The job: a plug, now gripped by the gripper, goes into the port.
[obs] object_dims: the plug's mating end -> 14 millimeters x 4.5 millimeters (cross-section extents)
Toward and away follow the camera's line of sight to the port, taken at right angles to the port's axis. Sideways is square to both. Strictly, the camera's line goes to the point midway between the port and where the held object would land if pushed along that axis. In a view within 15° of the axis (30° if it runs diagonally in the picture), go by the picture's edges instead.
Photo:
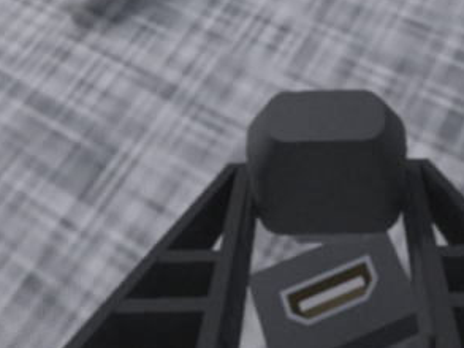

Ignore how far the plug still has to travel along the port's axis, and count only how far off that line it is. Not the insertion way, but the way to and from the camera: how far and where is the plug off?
4 mm too far from the camera
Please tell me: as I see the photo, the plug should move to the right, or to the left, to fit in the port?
To the left
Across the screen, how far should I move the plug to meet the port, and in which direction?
4 mm to the left
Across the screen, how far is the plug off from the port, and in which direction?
4 mm to the right
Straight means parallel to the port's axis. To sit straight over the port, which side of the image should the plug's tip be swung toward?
Right
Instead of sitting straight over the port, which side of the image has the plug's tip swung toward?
Left
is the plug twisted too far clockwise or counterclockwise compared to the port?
clockwise
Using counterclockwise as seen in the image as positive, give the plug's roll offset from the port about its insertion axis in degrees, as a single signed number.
-19
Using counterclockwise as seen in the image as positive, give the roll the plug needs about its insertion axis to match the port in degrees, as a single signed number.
19
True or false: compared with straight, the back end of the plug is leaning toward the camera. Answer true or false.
false
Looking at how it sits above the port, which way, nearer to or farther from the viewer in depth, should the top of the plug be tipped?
Toward the viewer
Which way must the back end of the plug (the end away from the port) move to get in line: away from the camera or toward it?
Toward it
